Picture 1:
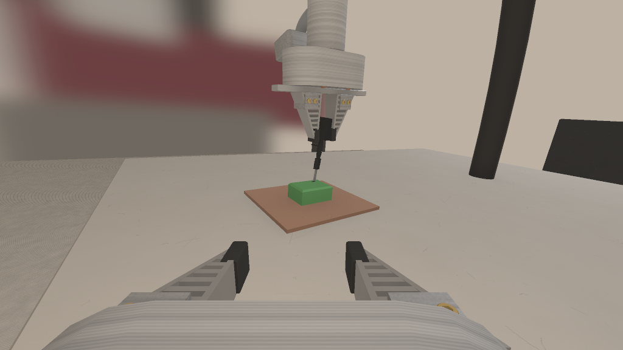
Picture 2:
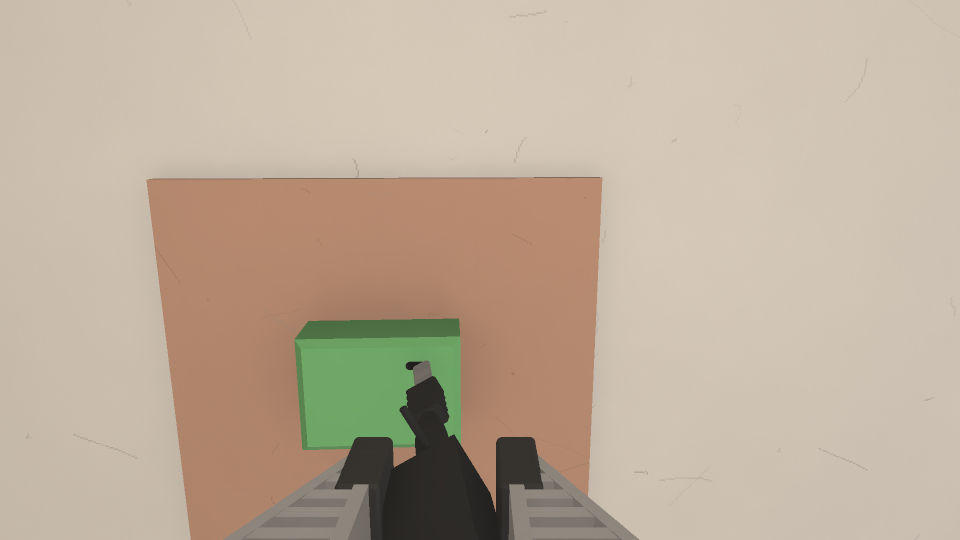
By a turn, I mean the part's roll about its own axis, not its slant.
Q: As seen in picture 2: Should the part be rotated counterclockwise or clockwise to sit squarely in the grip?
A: clockwise
